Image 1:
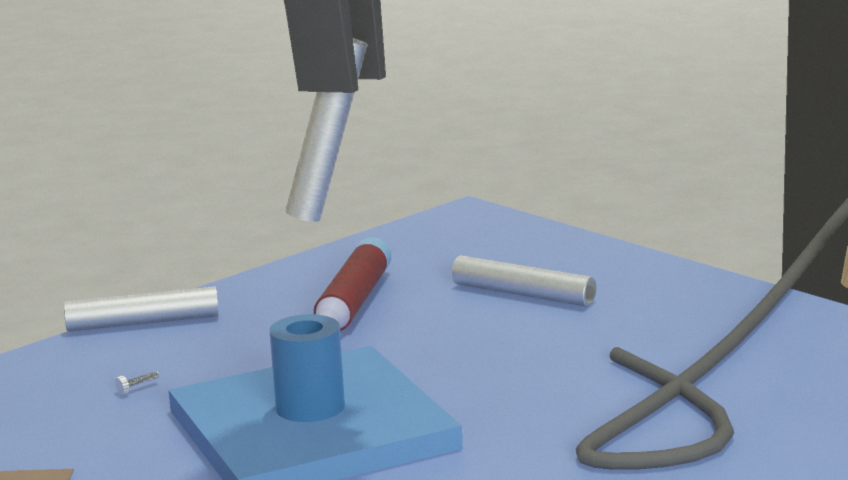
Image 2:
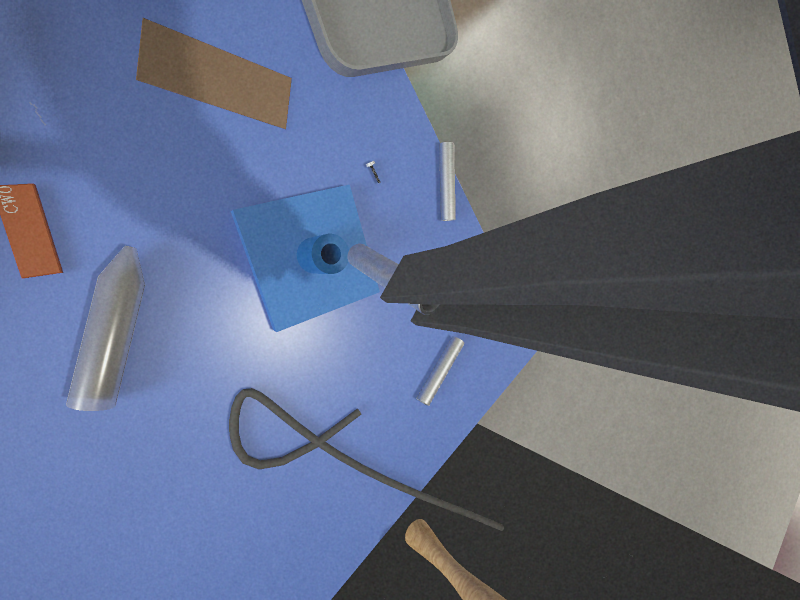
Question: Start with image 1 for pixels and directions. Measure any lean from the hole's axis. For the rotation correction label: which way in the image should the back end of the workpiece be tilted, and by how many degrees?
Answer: Left, 18.4°

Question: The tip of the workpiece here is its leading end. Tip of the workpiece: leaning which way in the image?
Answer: Left

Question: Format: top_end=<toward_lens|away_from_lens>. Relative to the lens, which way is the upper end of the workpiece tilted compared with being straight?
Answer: top_end=away_from_lens

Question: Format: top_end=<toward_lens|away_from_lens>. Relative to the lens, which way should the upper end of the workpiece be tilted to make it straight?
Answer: top_end=toward_lens

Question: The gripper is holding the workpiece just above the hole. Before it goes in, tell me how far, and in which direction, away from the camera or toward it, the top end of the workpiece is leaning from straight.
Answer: 4.1 degrees, away from the camera

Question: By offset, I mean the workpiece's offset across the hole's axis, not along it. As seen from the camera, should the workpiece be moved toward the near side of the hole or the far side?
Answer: far

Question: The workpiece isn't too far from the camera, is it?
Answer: No, it isn't.

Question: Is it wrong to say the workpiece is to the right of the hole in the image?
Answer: No

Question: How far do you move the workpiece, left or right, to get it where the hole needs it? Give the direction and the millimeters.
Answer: 2.3 mm left
